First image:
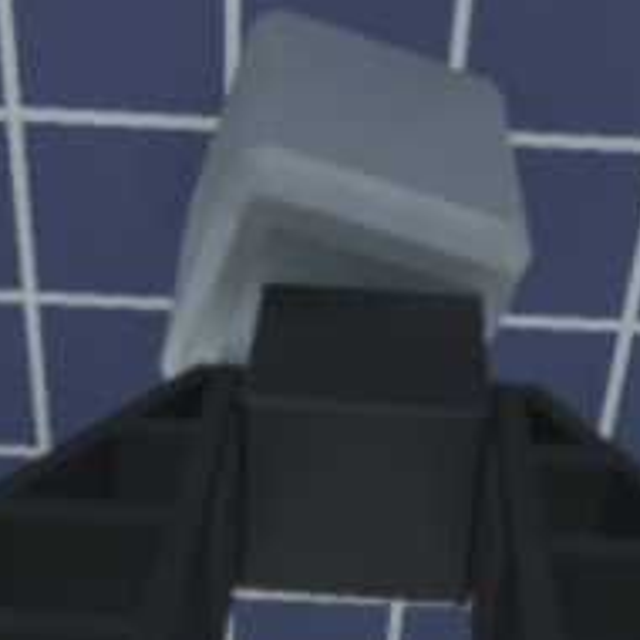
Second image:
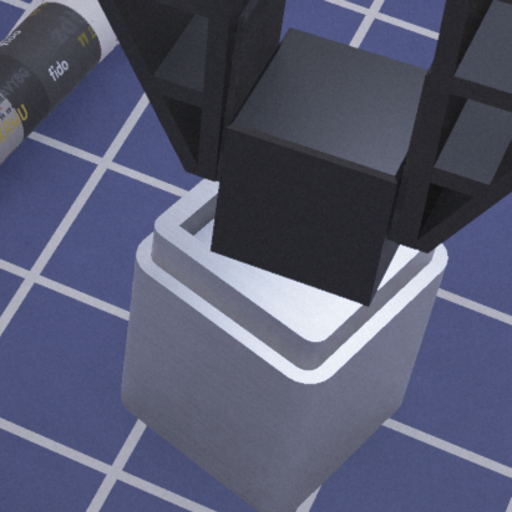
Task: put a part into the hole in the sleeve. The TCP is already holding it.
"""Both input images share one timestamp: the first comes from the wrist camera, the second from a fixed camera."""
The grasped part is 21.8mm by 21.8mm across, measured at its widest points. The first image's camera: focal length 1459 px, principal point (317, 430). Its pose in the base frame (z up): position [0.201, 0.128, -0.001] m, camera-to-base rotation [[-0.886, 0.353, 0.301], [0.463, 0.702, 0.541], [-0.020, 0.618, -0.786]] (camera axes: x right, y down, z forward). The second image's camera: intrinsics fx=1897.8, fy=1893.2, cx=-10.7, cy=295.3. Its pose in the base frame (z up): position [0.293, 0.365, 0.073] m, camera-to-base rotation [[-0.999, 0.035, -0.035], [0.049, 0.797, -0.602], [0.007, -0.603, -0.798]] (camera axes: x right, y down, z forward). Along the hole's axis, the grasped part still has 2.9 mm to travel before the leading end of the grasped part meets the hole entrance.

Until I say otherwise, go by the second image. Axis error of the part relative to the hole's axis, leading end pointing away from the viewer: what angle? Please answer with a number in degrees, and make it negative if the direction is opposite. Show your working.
Leading end at (316, 229)
20 mm back along its center line: (338, 116)
If it were straight, that would be at (340, 128)
The difference has a component of 11.9 px away from the viewer
At about 5.84 px/mm, that's 11.9 / 5.84 = 2.0 mm
Its tail end leans asin(2.0 / 20) = 6° that way, so its leading end points toward the viewer
Answer: -6
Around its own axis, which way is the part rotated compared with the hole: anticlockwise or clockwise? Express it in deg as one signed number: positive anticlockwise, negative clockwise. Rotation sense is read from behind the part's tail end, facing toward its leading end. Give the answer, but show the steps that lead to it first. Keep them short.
Across its leading end, its midline runs from (244, 204) to (391, 254)
Matched to the hole, that would run from (255, 191) to (380, 268)
So it's rolled about 17° anticlockwise
Answer: 17
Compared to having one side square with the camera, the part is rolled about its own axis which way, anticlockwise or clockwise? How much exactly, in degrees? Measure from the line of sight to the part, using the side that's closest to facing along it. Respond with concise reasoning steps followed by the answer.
Across its leading end, its midline runs from (244, 204) to (391, 254)
Square to the camera, that would run from (239, 215) to (394, 243)
So it's rolled about 13° clockwise
Answer: clockwise, 13 degrees
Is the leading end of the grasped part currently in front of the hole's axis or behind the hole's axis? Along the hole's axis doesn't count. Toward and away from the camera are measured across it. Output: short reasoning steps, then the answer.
The second image: leading end at (316, 229), hole at (298, 224)
The first image: leading end at (366, 380), hole at (339, 346)
Let g be the gap along the axis, d the offset away from the second image's camera, and s the offset to the right in the second image
s ≈ 2.5 mm
In the second image it looks -0.1 mm out along the axis: 0.65 g + 0.76 d - 0.01 s = -0.1
In the first image it looks 3.4 mm out along the axis: 0.57 g - 0.81 d - 0.14 s = 3.4
Solving: g = 2.9 mm, d = -2.6 mm
Answer: in front
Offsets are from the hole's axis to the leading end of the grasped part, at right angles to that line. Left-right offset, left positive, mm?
-2.5 mm
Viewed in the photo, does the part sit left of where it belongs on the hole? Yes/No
No
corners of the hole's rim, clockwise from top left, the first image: (269, 224), (484, 291), (402, 456), (203, 399)
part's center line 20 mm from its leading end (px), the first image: (359, 490)
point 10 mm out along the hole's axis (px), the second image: (309, 176)
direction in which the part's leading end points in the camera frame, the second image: [-0.01, 0.68, 0.73]
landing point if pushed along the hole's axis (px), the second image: (313, 242)
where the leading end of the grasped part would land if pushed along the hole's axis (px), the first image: (366, 363)
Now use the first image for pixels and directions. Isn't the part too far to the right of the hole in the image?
Yes
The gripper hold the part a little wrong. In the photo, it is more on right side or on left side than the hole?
Right side
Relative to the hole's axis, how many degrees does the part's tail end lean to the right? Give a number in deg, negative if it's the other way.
-2
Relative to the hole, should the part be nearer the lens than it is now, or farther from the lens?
Nearer
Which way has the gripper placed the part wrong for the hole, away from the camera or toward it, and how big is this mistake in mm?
Away from the camera, 2.2 mm.
